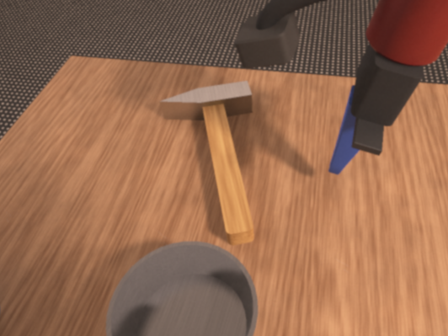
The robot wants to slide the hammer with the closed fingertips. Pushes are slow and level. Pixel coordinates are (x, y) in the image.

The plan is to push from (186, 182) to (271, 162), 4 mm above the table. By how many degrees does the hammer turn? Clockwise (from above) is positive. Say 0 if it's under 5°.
-37
